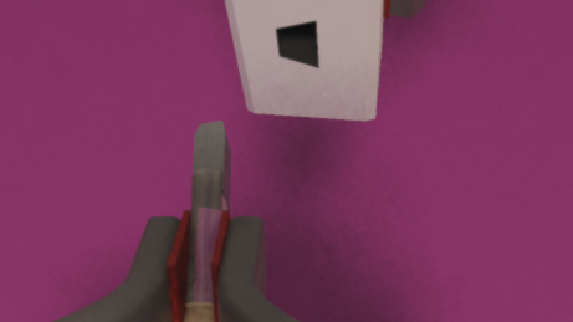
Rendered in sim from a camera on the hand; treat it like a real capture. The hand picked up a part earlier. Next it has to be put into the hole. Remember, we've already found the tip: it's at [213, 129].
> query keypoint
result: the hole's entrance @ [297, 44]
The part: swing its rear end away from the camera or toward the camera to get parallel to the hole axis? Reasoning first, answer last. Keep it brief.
Tip at [213, 129]
20 mm back along its center line: [207, 257]
If it were straight, that would be at [190, 250]
The difference has a component of 5.9 px away from the camera
At about 2.56 px/mm, that's 5.9 / 2.56 = 2.3 mm
Its rear end leans asin(2.3 / 20) = 7° that way, so its tip points toward the camera
Answer: Toward

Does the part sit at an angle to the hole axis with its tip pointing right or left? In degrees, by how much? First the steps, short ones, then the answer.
Tip at [213, 129]
20 mm back along its center line: [207, 257]
If it were straight, that would be at [190, 250]
The difference has a component of 17.3 px right
At about 7.08 px/mm, that's 17.3 / 7.08 = 2.4 mm
Its rear end leans asin(2.4 / 20) = 7° that way, so its tip points left
Answer: 7° left

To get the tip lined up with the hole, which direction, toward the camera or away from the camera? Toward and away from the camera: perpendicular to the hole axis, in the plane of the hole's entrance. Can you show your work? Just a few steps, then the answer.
Tip at [213, 129], hole at [297, 44]
Gap along the axis ≈ 8.1 mm
Pushed straight in, it lands at [221, 85]
Its miss has a component of 54.1 px away from the camera
Scale that way ≈ 3.88 px/mm
Offset = 54.1 / 3.88 = 13.9 mm
Answer: Toward

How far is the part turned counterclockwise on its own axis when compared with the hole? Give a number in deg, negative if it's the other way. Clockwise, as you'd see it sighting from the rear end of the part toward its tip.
-2

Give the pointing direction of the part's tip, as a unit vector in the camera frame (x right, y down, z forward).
[0.00, -0.95, 0.31]

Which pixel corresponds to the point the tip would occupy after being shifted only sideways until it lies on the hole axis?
[290, 91]
